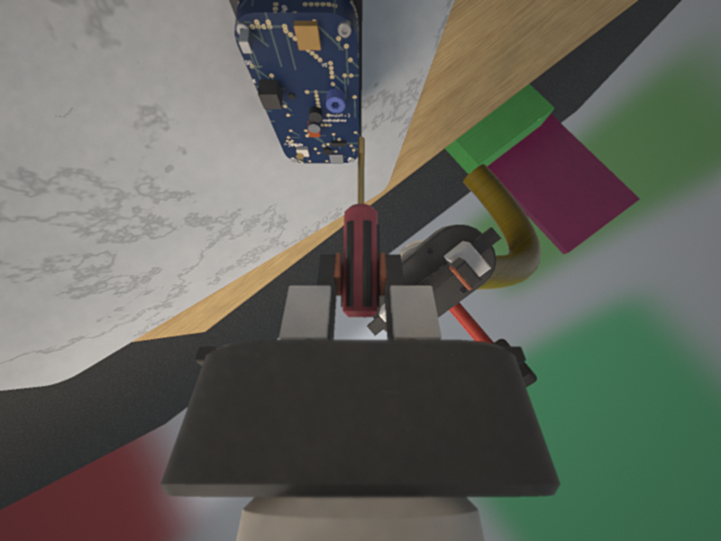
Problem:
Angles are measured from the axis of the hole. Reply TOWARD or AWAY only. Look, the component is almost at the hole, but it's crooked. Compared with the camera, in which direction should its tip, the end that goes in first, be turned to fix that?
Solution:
AWAY

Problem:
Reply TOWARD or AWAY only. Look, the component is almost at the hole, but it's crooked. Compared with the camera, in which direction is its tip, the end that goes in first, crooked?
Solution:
TOWARD

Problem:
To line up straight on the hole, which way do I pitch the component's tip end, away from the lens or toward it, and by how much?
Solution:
Away from the lens, 3°

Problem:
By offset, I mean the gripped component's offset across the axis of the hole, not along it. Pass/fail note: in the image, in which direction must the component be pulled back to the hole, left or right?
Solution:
Left

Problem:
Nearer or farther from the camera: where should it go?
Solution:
nearer
